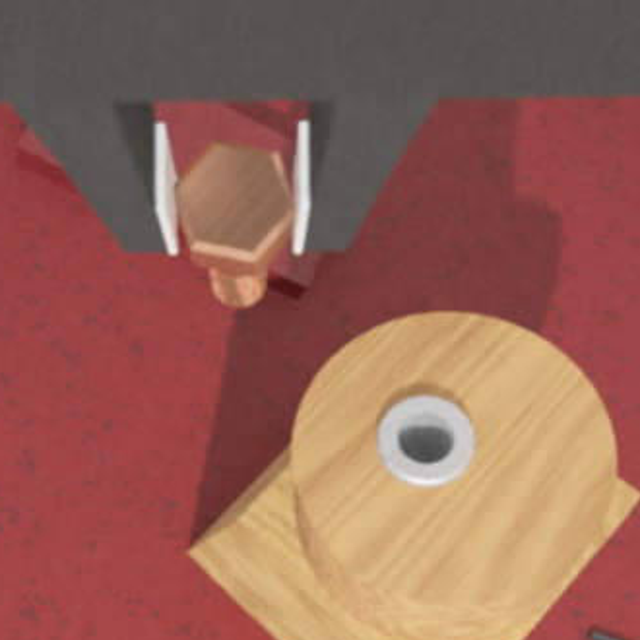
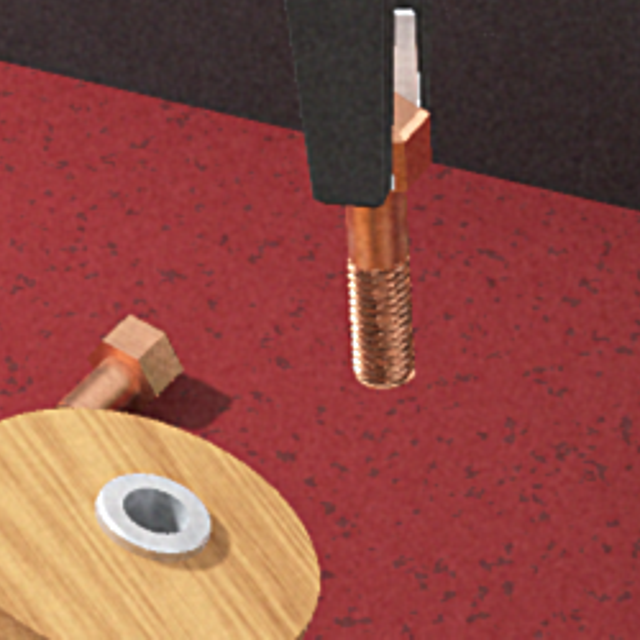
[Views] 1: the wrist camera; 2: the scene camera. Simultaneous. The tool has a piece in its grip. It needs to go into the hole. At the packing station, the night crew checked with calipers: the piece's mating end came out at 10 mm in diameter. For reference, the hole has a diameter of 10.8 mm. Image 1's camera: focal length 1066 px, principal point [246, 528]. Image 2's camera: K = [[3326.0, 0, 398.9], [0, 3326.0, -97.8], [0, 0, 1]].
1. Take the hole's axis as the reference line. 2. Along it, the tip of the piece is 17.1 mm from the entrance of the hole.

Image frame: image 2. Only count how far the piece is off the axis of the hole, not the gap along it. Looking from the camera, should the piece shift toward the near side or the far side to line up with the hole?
Near side

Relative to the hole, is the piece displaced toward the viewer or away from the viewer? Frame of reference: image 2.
Away from the viewer
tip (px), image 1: [239, 281]
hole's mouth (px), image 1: [426, 438]
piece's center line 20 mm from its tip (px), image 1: [237, 252]
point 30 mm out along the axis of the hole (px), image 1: [442, 357]
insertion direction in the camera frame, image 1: [0.07, 0.35, 0.93]
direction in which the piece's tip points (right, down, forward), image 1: [0.01, 0.01, 1.00]
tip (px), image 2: [385, 373]
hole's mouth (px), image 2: [156, 510]
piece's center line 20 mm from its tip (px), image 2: [379, 267]
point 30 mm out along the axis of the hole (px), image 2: [212, 358]
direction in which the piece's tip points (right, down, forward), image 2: [0.04, 0.90, 0.43]
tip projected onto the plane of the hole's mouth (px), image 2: [352, 455]
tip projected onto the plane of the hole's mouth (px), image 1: [245, 330]
